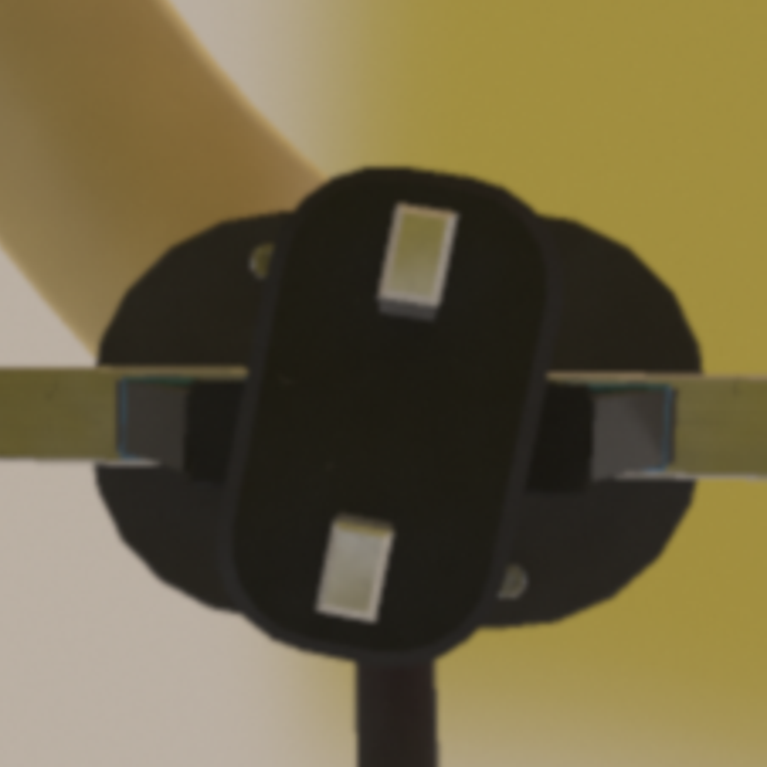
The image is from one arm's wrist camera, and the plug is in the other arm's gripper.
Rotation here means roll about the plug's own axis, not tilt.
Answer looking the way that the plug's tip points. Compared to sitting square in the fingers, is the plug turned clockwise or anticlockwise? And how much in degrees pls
9° anticlockwise
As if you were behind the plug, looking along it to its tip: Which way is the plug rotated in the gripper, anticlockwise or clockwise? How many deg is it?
9° anticlockwise
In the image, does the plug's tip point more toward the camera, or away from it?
Toward
